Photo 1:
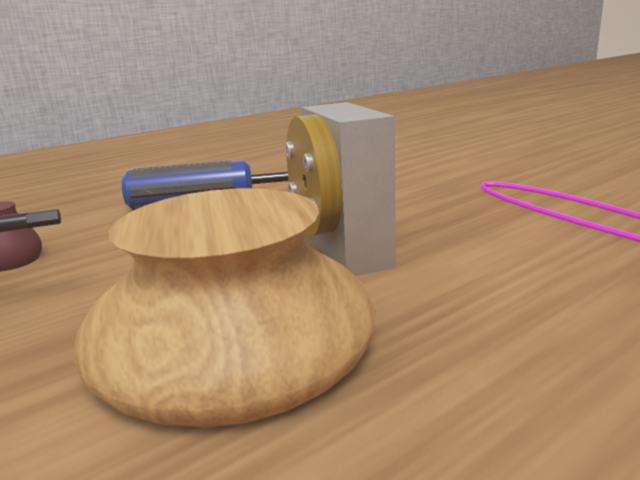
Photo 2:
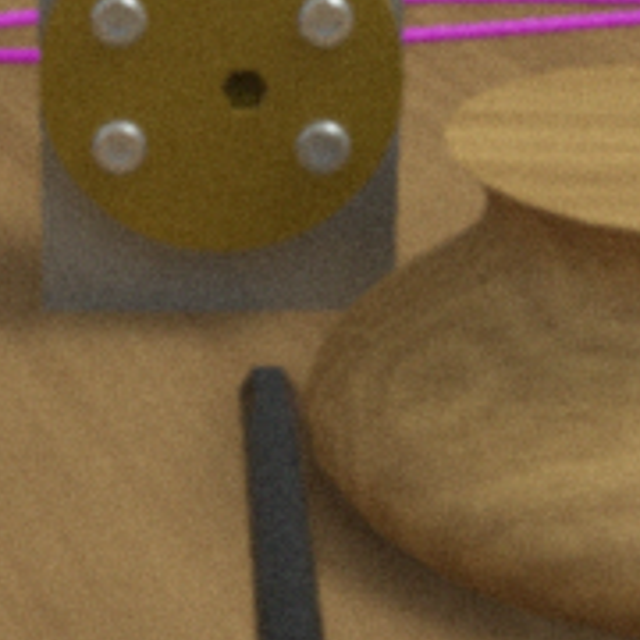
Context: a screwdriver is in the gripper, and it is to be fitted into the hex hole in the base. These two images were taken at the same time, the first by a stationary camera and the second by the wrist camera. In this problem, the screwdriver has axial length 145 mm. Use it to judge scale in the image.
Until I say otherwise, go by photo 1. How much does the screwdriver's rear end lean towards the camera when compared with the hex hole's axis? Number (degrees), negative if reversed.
0

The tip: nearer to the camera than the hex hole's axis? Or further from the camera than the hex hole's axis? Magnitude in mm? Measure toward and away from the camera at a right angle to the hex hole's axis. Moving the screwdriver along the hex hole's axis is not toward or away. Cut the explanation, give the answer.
0.0 mm
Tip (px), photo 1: (60, 216)
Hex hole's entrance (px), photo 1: (304, 182)
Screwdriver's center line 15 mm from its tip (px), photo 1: (11, 222)
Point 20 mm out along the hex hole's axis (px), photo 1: (253, 189)
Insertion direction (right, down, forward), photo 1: [0.95, -0.16, 0.26]
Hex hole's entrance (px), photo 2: (244, 91)
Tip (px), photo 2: (267, 387)
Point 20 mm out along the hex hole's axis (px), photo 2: (248, 145)
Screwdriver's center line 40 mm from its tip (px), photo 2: (286, 597)
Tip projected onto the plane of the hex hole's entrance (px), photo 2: (244, 90)
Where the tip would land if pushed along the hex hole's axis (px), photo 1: (304, 181)

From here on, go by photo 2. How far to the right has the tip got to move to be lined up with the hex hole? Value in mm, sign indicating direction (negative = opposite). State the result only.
0.0
